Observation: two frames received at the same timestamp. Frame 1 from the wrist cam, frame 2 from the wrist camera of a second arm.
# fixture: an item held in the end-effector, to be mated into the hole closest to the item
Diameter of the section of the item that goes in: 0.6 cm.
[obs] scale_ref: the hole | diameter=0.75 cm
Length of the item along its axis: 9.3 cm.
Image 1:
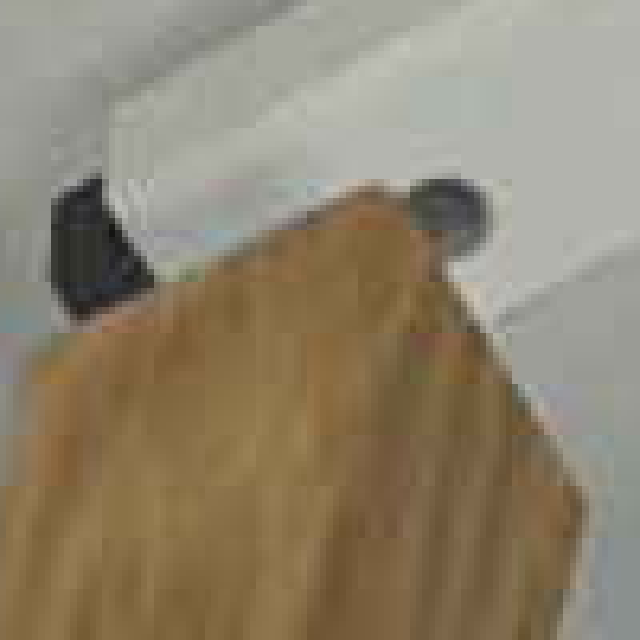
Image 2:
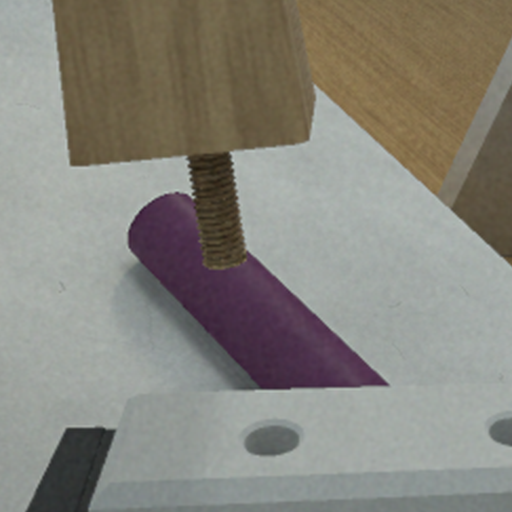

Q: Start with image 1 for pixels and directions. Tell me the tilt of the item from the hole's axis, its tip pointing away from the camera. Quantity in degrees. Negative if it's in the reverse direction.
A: 1
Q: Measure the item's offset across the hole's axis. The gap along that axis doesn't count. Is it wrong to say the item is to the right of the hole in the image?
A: Yes
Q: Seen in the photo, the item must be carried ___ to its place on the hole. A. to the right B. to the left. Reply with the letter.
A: A
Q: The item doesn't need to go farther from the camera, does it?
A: Yes, it does.
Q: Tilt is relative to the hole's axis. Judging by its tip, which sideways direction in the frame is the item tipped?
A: Right
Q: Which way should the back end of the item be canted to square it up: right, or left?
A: It should be canted right.
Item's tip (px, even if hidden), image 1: (334, 313)
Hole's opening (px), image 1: (443, 226)
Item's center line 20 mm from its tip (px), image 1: (304, 449)
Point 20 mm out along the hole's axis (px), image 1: (459, 343)
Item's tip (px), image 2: (225, 261)
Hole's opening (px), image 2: (271, 436)
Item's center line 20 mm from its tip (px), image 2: (202, 117)
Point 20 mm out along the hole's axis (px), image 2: (266, 305)
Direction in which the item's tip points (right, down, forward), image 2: [0.08, 0.95, 0.30]
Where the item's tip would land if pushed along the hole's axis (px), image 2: (233, 406)
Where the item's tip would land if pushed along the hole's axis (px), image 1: (326, 181)
